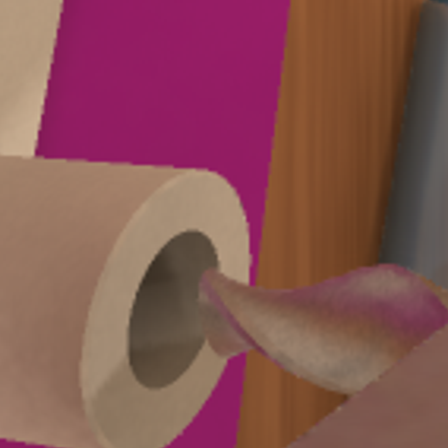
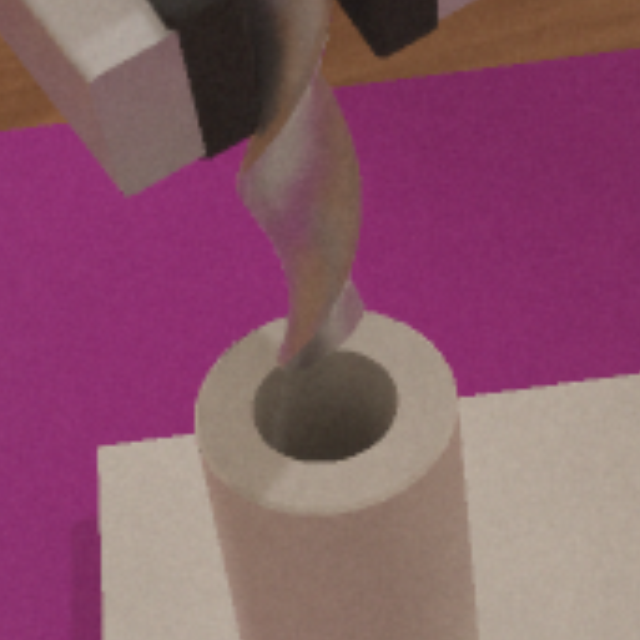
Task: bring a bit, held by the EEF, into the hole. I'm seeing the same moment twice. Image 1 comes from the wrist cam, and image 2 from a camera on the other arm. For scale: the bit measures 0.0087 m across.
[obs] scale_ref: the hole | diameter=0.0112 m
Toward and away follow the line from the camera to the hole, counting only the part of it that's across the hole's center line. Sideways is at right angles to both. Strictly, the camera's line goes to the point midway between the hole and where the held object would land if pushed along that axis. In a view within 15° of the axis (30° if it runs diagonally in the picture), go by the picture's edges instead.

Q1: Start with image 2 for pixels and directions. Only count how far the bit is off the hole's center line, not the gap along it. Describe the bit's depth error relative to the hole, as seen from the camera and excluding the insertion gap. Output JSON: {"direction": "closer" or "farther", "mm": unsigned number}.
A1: {"direction": "farther", "mm": 1.9}
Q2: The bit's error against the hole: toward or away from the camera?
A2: Away
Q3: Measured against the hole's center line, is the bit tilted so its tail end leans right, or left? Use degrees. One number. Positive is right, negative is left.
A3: 0
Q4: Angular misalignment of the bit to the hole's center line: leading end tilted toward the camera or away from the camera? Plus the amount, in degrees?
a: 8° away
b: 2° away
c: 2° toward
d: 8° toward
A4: b
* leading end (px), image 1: (218, 313)
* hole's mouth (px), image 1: (175, 307)
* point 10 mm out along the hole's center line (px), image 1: (270, 318)
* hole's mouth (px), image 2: (325, 404)
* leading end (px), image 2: (320, 333)
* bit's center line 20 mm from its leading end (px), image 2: (293, 151)
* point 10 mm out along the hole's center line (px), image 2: (312, 318)
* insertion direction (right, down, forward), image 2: [0.06, 0.68, 0.73]
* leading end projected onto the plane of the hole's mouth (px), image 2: (328, 385)
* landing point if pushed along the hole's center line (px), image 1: (161, 306)
